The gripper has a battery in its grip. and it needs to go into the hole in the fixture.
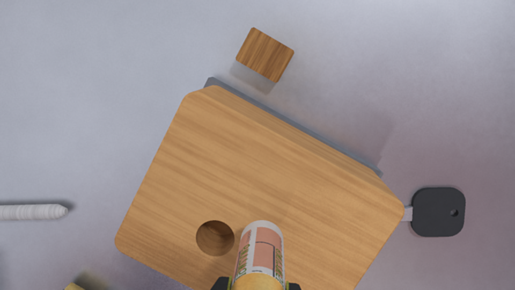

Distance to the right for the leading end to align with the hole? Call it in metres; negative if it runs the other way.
-0.0164
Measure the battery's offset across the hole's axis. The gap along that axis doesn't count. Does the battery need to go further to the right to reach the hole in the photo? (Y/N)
N
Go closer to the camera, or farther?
Farther.
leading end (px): (262,239)
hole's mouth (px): (215,238)
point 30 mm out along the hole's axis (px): (199,284)
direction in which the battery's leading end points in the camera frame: [0.05, -0.21, 0.98]
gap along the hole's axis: 0.0129 m
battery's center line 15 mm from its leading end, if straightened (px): (260,262)
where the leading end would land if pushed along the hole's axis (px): (263,223)
